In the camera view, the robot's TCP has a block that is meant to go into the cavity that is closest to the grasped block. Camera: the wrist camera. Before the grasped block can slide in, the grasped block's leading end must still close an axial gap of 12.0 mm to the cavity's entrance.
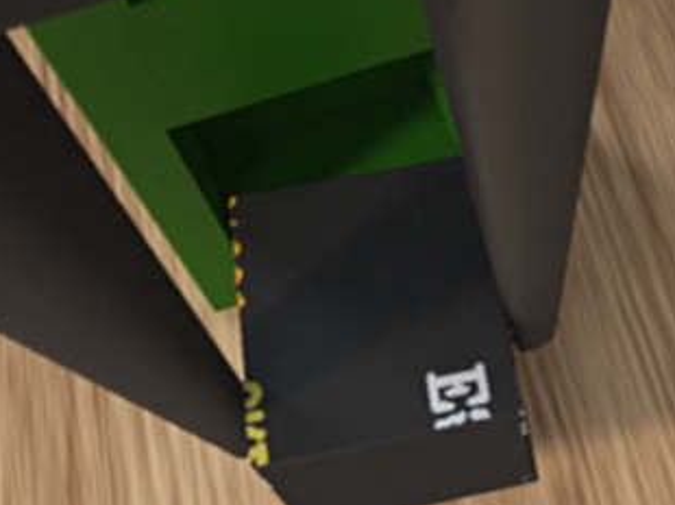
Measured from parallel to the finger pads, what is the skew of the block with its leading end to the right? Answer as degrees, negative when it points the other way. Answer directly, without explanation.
+11

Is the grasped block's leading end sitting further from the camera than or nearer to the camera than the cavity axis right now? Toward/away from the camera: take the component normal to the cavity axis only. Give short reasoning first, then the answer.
Leading end at x=371, y=222, cavity at x=333, y=154
Gap along the axis ≈ 12.0 mm
Pushed straight in, it lands at x=346, y=160
Its miss has a component of 9.3 px further from the camera
Scale that way ≈ 4.38 px/mm
Offset = 9.3 / 4.38 = 2.1 mm
So: further

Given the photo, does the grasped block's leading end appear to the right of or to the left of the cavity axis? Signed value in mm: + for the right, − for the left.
+1.5

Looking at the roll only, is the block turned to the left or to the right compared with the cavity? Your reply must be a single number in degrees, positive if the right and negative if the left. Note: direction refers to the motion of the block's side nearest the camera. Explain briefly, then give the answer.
Across its leading end, its midline runs from x=261, y=243 to x=478, y=202
Matched to the cavity, that would run from x=261, y=242 to x=478, y=203
So it's rolled about 1° to the left
So: -1

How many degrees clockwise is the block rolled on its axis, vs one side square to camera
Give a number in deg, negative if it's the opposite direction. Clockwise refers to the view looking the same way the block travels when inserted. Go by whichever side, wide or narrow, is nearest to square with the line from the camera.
-8

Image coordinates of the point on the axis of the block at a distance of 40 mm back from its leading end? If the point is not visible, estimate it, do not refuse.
x=408, y=477

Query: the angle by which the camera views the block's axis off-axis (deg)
55 degrees
